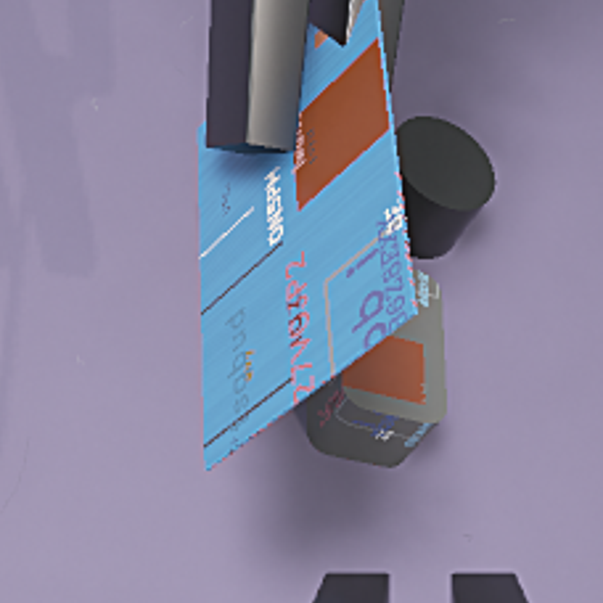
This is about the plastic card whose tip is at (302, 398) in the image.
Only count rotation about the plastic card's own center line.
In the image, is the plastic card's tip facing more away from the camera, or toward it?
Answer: Toward
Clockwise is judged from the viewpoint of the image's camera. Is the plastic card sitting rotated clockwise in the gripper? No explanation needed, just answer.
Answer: Yes
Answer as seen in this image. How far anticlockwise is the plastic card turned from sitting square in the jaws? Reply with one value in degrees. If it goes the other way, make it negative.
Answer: -17
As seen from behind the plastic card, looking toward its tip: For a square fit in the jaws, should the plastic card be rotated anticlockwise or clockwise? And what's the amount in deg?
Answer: Clockwise, 17°
